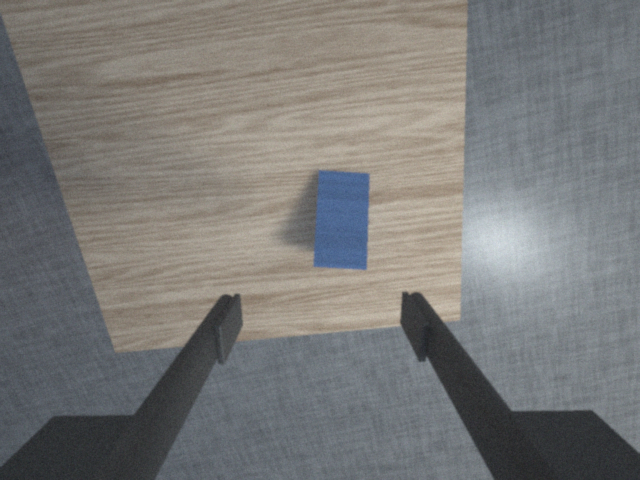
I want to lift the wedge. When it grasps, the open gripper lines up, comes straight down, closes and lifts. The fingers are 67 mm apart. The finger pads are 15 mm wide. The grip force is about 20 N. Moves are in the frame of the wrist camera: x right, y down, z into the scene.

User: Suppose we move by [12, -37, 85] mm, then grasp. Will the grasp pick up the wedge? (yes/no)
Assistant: yes

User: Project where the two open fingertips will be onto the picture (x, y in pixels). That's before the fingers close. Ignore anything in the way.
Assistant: [290, 228] and [384, 227]

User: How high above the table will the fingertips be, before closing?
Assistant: 9 mm
